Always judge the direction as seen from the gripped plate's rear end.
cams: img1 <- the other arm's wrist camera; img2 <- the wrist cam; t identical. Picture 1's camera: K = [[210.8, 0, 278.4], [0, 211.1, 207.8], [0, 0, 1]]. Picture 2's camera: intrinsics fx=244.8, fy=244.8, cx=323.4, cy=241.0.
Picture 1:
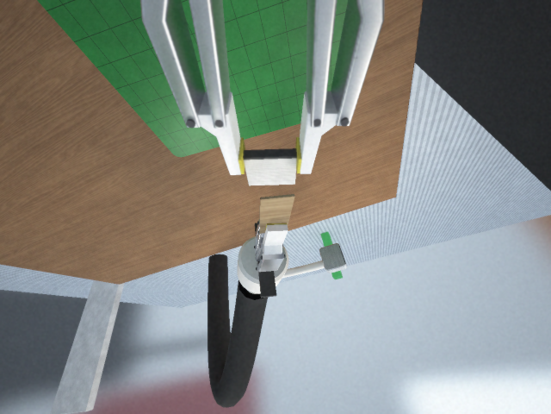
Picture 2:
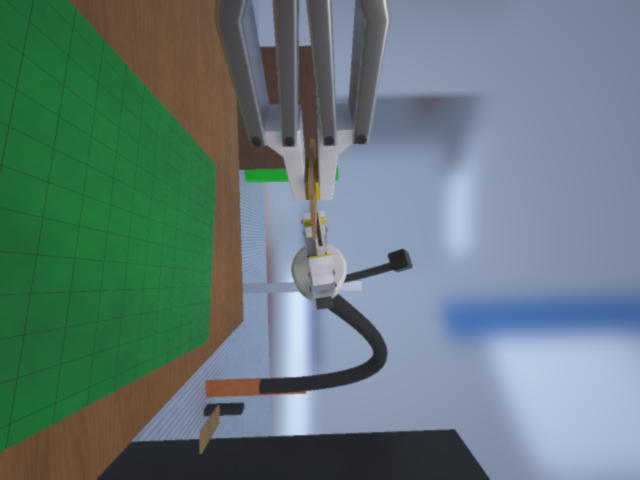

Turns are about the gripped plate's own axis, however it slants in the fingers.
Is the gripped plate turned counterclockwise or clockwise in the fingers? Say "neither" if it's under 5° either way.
neither

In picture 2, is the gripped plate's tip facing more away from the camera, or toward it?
away
